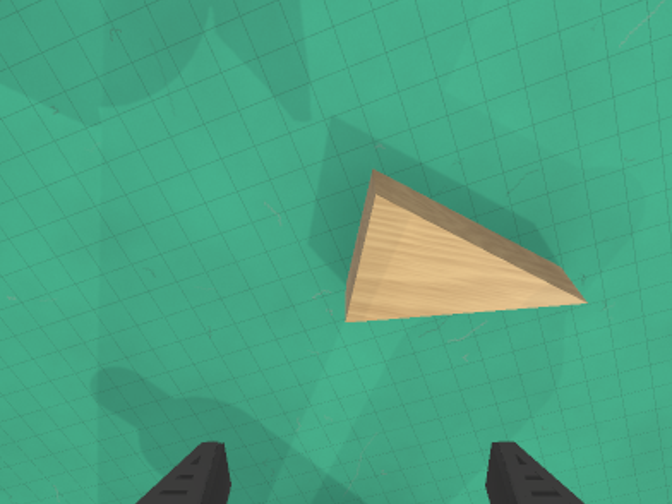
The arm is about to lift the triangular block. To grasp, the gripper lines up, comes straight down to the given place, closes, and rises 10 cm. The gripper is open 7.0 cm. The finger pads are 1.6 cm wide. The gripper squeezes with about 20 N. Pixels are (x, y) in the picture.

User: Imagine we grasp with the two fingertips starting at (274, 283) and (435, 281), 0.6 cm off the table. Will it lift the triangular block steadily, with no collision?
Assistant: No.
